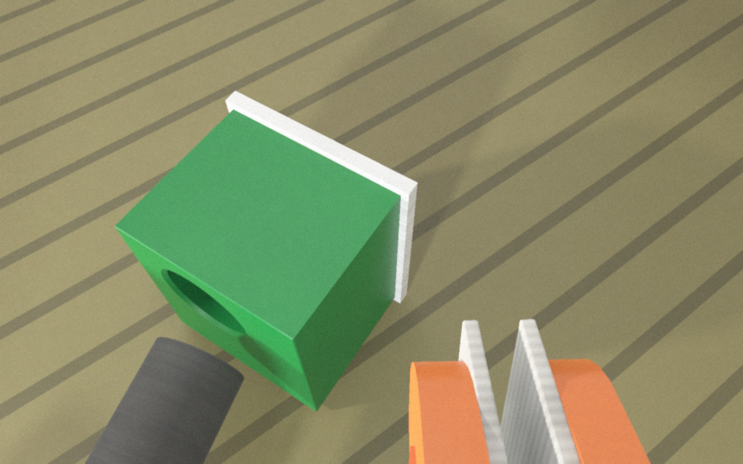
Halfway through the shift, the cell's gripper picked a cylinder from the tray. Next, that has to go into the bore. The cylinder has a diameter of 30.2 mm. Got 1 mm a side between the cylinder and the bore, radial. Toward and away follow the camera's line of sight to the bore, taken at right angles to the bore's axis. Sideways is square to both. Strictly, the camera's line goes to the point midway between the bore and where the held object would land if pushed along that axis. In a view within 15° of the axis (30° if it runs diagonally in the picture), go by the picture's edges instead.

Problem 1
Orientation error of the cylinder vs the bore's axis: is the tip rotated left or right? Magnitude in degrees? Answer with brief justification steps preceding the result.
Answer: Tip at (200, 359)
30 mm back along its center line: (151, 452)
If it were straight, that would be at (133, 441)
The difference has a component of 20.8 px right
At about 3.4 px/mm, that's 20.8 / 3.4 = 6.1 mm
Its tail end leans asin(6.1 / 30) = 12° that way, so its tip points left
Answer: 12° left
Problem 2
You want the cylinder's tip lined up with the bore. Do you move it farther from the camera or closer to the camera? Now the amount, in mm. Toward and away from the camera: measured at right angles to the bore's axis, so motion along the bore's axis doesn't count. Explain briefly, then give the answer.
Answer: Tip at (200, 359), bore at (204, 305)
Gap along the axis ≈ 13.6 mm
Pushed straight in, it lands at (228, 325)
Its miss has a component of 1.1 px farther from the camera
Scale that way ≈ 0.59 px/mm
Offset = 1.1 / 0.59 = 1.9 mm
Answer: 1.9 mm closer
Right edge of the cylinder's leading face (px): (243, 379)
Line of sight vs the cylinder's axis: 80°
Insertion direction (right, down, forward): [0.54, -0.72, 0.43]
